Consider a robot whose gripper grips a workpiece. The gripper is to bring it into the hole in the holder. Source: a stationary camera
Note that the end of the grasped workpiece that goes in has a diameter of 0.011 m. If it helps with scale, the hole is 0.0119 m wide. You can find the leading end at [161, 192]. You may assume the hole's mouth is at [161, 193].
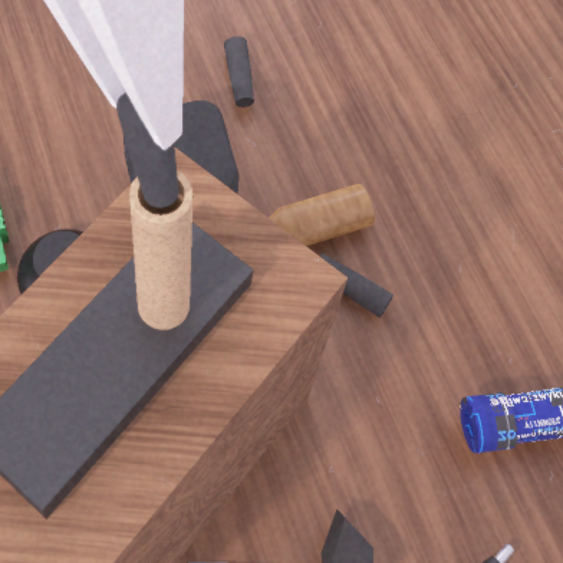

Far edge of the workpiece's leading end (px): [161, 178]
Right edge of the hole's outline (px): [184, 193]
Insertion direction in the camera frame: [0.00, 0.56, 0.83]
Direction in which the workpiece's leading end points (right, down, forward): [0.12, 0.68, 0.72]
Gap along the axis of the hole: 1.0 mm
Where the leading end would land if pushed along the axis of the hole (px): [161, 194]
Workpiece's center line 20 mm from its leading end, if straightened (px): [160, 154]
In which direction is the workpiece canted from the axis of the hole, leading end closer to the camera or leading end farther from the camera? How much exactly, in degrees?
Closer, 9 degrees
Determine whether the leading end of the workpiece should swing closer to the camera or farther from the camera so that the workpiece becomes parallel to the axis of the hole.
Farther
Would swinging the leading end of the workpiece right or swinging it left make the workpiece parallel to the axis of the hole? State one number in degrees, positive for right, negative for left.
-7
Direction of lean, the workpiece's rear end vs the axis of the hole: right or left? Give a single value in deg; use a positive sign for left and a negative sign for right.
7
